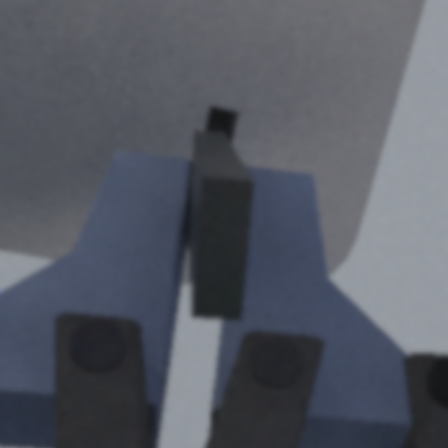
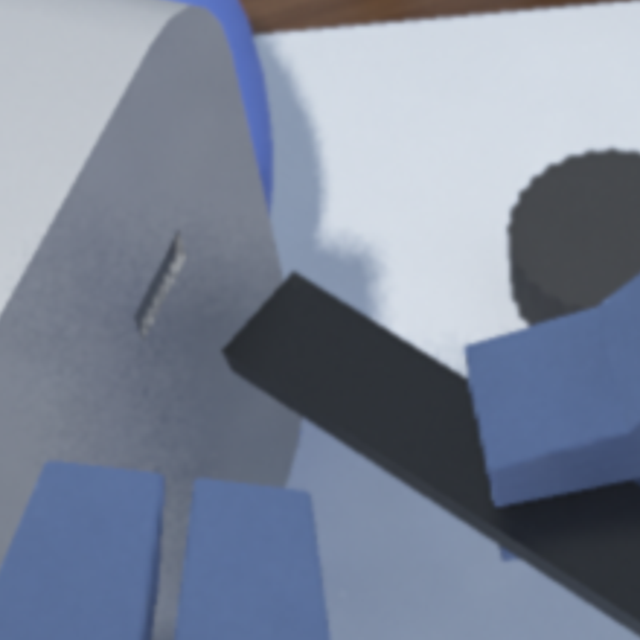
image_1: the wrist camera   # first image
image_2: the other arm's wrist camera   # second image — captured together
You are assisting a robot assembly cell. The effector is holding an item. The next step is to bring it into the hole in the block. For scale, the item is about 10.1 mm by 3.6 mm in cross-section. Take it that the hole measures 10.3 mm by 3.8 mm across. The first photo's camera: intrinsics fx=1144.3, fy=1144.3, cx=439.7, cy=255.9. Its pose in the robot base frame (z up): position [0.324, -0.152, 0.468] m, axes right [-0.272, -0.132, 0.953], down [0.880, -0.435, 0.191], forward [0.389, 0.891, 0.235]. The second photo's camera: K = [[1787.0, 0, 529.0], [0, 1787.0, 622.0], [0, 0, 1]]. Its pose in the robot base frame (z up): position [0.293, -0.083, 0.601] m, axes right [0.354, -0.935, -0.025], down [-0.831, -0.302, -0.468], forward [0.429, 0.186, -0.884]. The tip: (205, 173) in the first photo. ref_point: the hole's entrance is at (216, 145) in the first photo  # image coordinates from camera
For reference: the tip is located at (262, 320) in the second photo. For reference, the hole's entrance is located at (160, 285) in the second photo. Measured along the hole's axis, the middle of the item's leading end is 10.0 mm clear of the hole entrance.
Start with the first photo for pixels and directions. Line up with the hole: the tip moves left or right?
Right
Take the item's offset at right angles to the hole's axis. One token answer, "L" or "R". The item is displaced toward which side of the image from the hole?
L
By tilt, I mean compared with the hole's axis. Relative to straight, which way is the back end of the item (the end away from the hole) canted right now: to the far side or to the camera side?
Camera side
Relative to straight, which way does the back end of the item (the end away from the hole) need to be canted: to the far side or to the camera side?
Far side
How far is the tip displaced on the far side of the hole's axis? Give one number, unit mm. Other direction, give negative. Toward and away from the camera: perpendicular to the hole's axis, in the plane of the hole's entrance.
-0.5
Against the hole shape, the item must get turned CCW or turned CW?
CW
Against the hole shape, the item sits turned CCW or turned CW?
CCW
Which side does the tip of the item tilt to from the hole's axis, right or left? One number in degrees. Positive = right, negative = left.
-2
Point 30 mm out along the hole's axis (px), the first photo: (201, 259)
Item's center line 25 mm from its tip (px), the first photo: (210, 196)
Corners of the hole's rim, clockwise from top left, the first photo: (209, 105), (239, 111), (223, 183), (194, 177)
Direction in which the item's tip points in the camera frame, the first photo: [-0.22, -0.16, 0.96]
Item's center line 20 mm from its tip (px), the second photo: (433, 429)
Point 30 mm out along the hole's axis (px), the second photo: (472, 361)
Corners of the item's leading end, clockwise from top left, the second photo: (293, 270), (302, 292), (231, 371), (221, 350)
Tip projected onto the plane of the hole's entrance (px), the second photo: (160, 296)
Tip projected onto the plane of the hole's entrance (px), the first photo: (210, 140)
